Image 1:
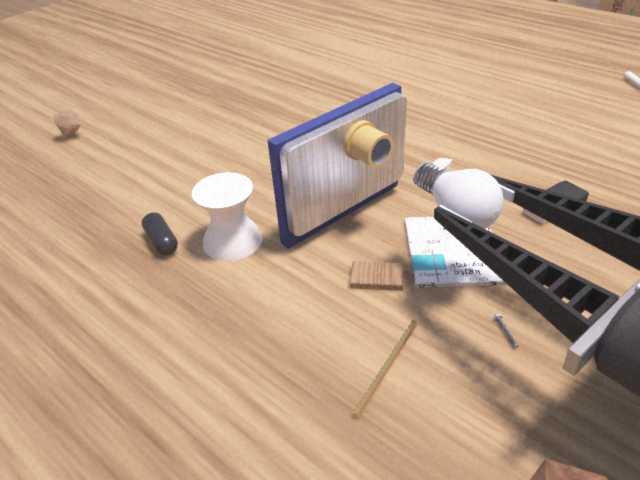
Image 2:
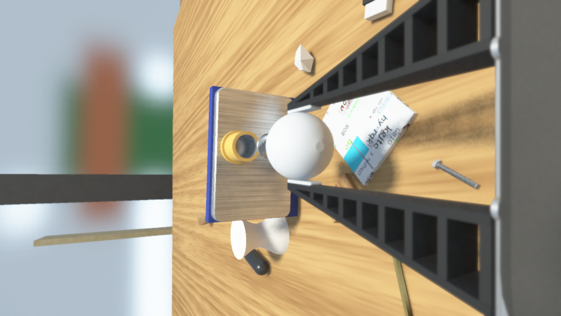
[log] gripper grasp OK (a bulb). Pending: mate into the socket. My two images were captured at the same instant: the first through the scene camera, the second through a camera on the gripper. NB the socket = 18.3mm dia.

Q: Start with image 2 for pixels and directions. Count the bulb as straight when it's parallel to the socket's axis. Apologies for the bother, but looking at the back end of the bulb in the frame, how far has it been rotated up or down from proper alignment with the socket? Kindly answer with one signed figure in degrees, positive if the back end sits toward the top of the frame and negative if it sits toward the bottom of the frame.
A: -2°
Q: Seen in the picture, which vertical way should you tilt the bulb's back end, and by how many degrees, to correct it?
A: Up, 2°
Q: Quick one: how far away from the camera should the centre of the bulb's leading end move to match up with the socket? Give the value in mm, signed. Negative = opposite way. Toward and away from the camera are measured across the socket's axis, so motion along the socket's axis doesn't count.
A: 0.8
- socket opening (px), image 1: (381, 151)
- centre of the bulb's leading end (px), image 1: (422, 173)
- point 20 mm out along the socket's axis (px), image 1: (403, 163)
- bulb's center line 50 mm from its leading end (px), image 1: (485, 209)
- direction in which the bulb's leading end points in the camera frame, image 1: [-0.62, -0.48, 0.62]
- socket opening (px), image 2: (246, 146)
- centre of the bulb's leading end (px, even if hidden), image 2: (267, 146)
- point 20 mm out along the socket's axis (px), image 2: (257, 145)
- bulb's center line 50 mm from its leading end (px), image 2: (312, 146)
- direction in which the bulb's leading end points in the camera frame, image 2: [-0.49, -0.04, 0.87]
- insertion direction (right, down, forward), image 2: [-0.49, 0.00, 0.87]
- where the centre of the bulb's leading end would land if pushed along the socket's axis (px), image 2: (245, 147)
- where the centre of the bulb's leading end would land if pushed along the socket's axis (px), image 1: (379, 151)
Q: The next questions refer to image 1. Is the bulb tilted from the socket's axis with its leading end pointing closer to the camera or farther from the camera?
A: farther
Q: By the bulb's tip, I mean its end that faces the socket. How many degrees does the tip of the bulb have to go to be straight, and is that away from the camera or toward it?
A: 2°, toward the camera
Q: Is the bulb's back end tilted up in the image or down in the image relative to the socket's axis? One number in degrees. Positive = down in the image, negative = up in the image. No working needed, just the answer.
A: 2
